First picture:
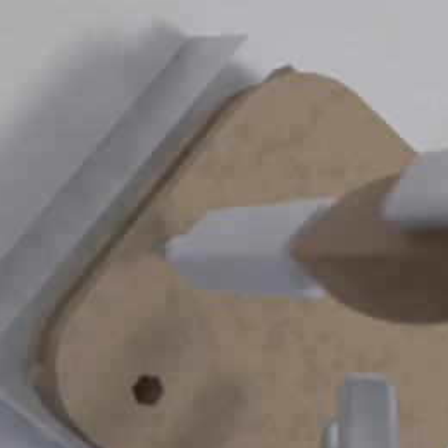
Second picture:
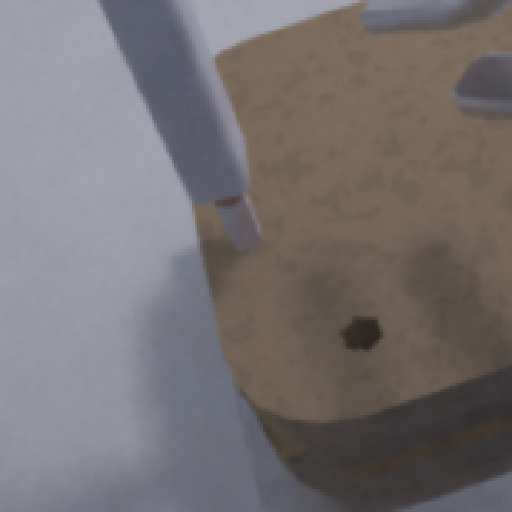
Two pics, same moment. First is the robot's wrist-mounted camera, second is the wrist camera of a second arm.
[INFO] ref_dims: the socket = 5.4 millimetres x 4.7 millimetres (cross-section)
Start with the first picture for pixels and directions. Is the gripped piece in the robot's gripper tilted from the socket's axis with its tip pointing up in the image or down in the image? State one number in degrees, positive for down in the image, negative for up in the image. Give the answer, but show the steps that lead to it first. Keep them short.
Tip at (176, 250)
50 mm back along its center line: (297, 248)
If it were straight, that would be at (296, 247)
The difference has a component of 0.8 px down in the image
At about 7.84 px/mm, that's 0.8 / 7.84 = 0.1 mm
Its tail end leans asin(0.1 / 50) = 0° that way
Final answer: 0
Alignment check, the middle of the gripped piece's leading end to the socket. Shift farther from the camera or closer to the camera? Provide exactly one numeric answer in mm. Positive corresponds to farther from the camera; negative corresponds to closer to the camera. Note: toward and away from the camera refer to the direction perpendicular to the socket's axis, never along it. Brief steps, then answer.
The first picture: tip at (176, 250), socket at (147, 390)
The second picture: tip at (248, 240), socket at (361, 333)
Let g be the gap along the axis, d the offset away from the first picture's camera, and s the offset downward in the first picture
s ≈ -23.1 mm
In the first picture it looks -2.9 mm out along the axis: 0.3 g + 0.94 d + 0.18 s = -2.9
In the second picture it looks 17.0 mm out along the axis: 0.58 g + 0.4 d - 0.71 s = 17.0
Solving: g = 0.1 mm, d = 1.3 mm
Final answer: -1.3
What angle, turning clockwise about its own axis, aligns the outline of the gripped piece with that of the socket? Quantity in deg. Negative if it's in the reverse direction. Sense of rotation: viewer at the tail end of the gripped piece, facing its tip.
-5
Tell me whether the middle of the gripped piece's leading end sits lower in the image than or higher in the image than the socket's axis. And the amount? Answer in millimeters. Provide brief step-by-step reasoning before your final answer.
Tip at (176, 250), socket at (147, 390)
Gap along the axis ≈ 0.2 mm
Pushed straight in, it lands at (176, 250)
Its miss has a component of 142.7 px up in the image
Scale that way ≈ 6.19 px/mm
Offset = 142.7 / 6.19 = 23.1 mm
Final answer: 23.1 mm higher
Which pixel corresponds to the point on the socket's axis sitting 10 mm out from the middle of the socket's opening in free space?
(166, 396)
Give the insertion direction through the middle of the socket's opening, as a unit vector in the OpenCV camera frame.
[-0.43, 0.00, 0.90]
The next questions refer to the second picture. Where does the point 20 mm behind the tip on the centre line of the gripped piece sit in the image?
(205, 141)
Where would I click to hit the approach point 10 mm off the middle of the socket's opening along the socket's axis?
(344, 287)
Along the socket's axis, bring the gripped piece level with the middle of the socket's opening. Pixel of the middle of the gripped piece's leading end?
(249, 241)
